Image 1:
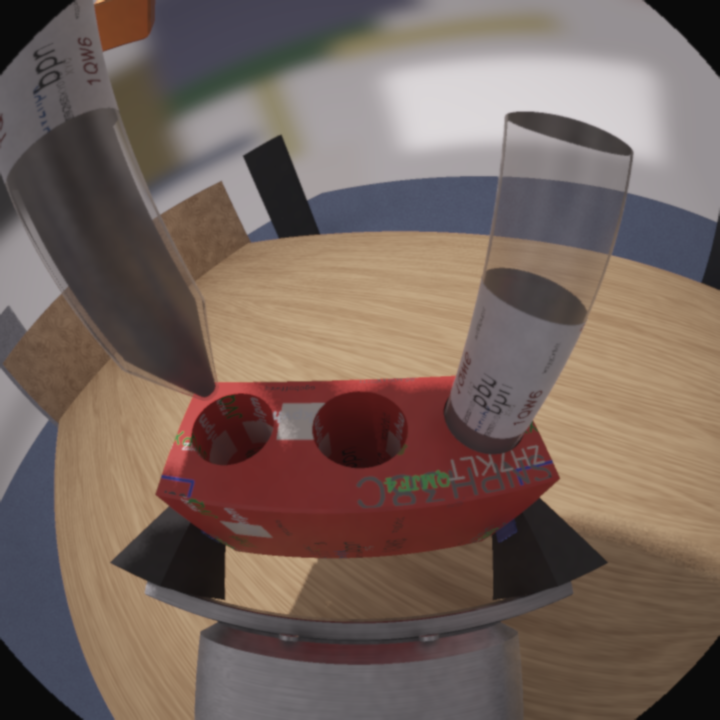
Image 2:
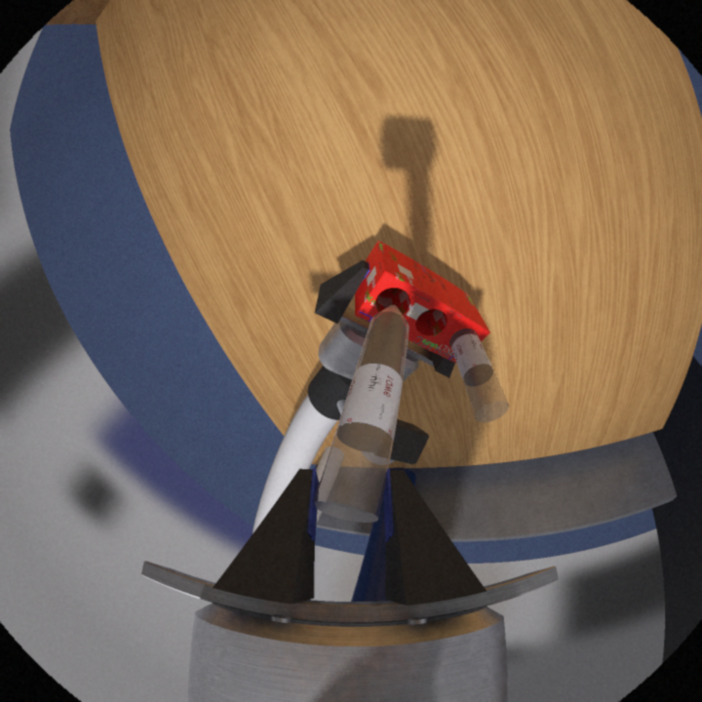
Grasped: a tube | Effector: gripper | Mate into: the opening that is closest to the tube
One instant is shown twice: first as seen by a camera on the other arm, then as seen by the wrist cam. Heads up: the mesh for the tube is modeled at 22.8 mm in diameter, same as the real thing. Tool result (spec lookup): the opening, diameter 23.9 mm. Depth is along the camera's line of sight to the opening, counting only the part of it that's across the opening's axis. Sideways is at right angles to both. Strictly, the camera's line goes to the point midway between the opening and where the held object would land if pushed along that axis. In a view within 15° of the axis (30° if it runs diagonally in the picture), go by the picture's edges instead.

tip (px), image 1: (209, 391)
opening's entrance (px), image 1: (230, 426)
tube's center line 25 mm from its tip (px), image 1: (147, 312)
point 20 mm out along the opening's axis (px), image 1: (203, 369)
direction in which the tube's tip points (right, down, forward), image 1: [0.19, 0.68, 0.71]
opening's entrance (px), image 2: (393, 302)
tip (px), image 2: (393, 308)
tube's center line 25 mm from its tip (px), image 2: (388, 332)
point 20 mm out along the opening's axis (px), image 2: (396, 320)
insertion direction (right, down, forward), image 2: [0.01, -0.66, 0.75]
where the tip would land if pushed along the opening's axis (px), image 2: (391, 299)
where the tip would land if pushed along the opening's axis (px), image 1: (224, 420)
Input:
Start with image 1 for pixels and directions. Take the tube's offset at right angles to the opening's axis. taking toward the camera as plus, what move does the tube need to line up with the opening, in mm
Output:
+3 mm
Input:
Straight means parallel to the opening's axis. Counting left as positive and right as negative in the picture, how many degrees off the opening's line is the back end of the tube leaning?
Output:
12.6°
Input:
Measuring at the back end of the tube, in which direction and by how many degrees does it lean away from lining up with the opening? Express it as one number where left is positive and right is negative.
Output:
+12.6°
